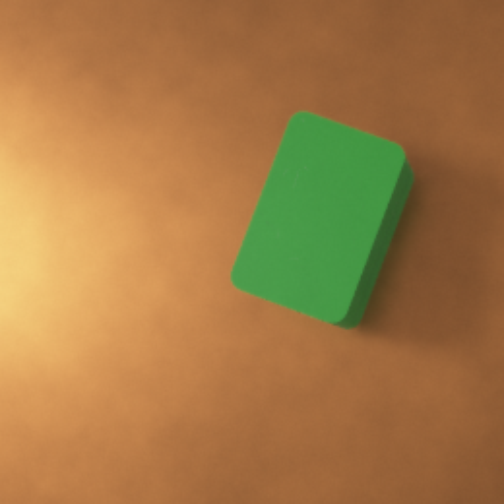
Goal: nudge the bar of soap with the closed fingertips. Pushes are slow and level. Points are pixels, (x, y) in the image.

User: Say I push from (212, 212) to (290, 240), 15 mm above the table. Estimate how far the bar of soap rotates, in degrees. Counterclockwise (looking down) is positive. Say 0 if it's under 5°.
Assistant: 23
